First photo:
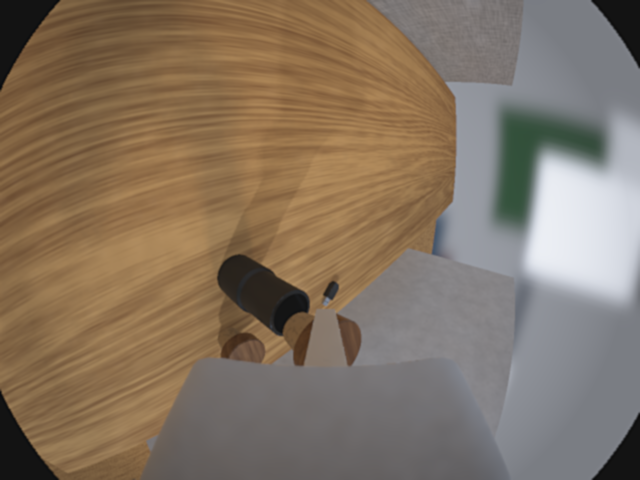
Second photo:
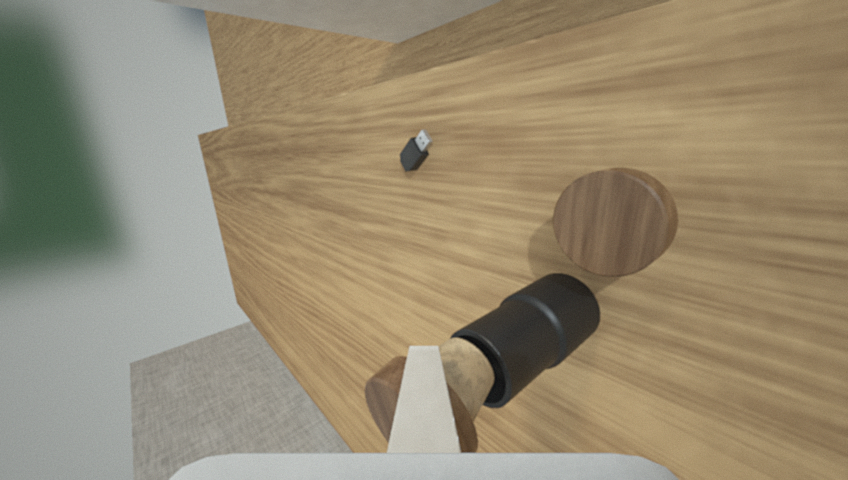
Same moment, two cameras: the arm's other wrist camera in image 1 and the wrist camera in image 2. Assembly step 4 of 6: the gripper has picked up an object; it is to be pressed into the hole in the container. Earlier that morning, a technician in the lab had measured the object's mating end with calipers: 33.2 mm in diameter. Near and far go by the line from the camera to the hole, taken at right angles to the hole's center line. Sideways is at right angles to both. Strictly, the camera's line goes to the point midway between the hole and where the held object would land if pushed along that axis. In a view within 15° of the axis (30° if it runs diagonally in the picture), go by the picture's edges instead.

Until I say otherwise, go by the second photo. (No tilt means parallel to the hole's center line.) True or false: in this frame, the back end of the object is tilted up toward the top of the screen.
False
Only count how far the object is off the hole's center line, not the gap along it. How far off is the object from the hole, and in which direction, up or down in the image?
4 mm up
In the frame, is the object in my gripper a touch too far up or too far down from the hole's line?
up
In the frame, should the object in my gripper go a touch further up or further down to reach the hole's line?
down
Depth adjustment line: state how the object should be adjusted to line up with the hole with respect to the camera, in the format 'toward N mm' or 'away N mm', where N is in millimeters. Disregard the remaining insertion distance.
away 8 mm
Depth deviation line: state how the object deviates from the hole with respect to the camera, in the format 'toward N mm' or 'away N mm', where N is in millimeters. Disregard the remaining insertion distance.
toward 8 mm
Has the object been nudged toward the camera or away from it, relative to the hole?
Toward it
